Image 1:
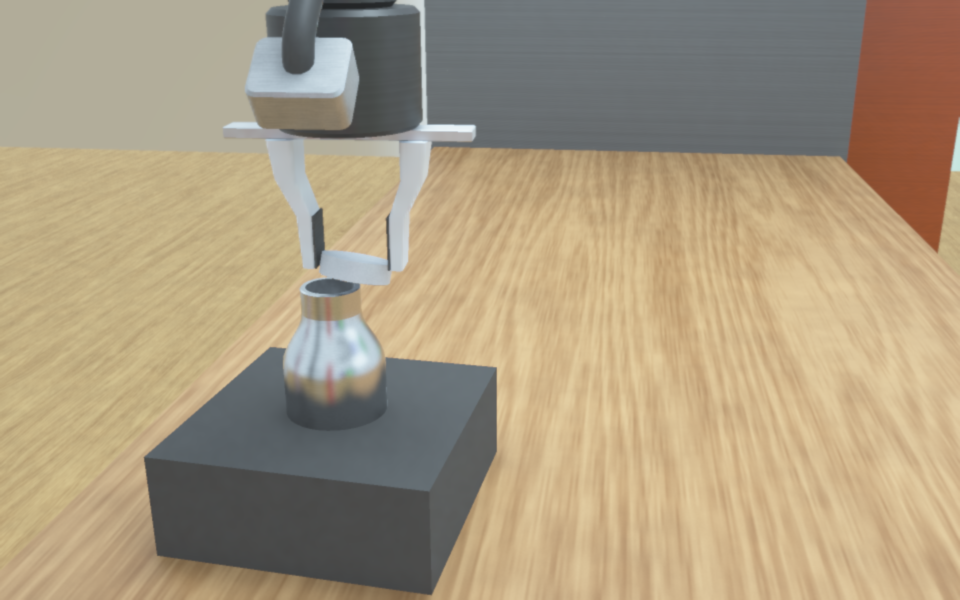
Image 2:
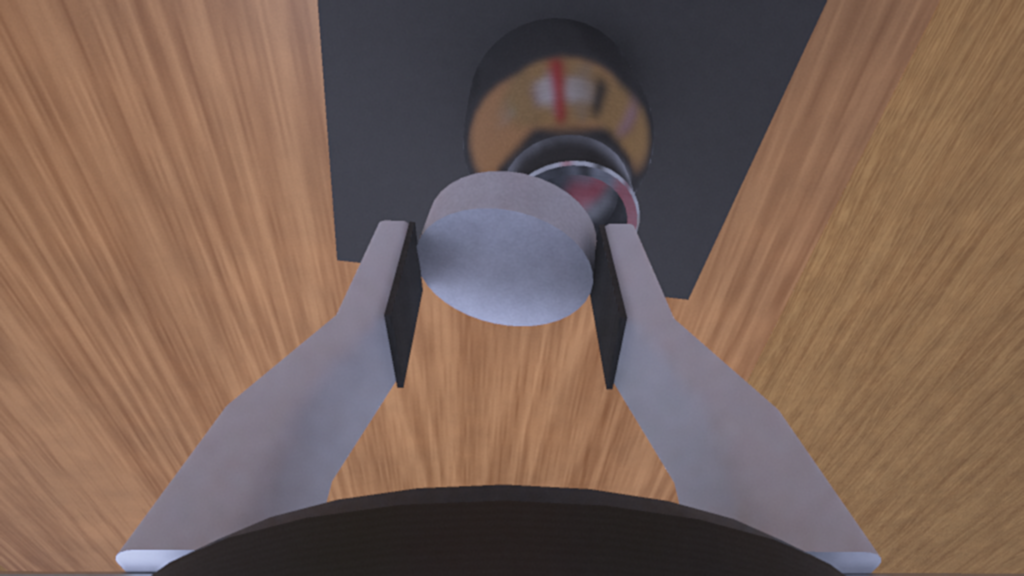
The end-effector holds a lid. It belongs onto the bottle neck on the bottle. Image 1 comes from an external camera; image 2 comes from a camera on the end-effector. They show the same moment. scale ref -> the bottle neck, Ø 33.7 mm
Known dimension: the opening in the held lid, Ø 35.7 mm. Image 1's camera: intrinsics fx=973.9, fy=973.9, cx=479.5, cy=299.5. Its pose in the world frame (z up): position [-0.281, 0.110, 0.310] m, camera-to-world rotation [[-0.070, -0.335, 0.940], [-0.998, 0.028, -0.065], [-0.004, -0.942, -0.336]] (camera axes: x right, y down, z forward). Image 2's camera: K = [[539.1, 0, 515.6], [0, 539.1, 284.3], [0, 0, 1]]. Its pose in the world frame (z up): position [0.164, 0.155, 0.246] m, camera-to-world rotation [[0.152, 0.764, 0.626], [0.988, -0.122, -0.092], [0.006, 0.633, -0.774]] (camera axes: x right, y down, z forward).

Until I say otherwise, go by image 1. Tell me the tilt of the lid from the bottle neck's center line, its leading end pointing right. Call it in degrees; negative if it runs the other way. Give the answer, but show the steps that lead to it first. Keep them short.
Leading end at [354, 277]
10 mm back along its center line: [357, 260]
If it were straight, that would be at [353, 260]
The difference has a component of 3.8 px right
At about 1.83 px/mm, that's 3.8 / 1.83 = 2.1 mm
Its tail end leans asin(2.1 / 10) = 12° that way, so its leading end points left
So: -12
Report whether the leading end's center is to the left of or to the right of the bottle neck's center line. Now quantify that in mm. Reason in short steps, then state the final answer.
Leading end at [354, 277], bottle neck at [330, 286]
Gap along the axis ≈ 5.3 mm
Pushed straight on, it lands at [355, 286]
Its miss has a component of 24.8 px right
Scale that way ≈ 1.81 px/mm
Offset = 24.8 / 1.81 = 13.7 mm
So: right, 13.7 mm
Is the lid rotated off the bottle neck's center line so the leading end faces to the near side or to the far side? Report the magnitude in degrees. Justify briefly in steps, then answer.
If it were straight, the lid would be seen about 72° from end-on
It's seen about 82° from end-on
Its tail end leans 82 - 72 = 10° to the far side, so its leading end points to the near side
So: near side, 10 deg
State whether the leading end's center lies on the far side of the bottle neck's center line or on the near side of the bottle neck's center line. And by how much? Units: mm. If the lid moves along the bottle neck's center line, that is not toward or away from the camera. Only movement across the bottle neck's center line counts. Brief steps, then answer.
Image 1: leading end at [354, 277], bottle neck at [330, 286]
Image 2: leading end at [511, 237], bottle neck at [570, 226]
Let g be the gap along the axis, d the offset away from image 1's camera, and s the offset to the right in image 1
s ≈ 13.6 mm
In image 1 it looks 3.8 mm out along the axis: 0.95 g + 0.32 d = 3.8
In image 2 it looks 0.4 mm out along the axis: 0.55 g + 0.83 d + 0.04 s = 0.4
Solving: g = 5.2 mm, d = -3.6 mm
So: near side, 3.6 mm
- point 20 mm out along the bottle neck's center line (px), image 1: [328, 251]
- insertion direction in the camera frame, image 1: [0.00, 0.94, 0.34]
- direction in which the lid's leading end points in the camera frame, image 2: [0.16, -0.77, 0.62]
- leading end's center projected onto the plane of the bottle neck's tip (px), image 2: [511, 224]
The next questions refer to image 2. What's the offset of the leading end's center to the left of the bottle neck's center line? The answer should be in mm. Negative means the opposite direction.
+14.0
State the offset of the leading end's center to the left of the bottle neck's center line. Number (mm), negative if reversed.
+14.0
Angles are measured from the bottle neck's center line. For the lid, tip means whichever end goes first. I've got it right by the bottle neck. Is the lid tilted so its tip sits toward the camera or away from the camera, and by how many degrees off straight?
Tip toward the camera, 11°
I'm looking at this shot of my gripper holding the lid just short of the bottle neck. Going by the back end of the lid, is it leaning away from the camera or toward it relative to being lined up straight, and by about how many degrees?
Away from the camera, 11°
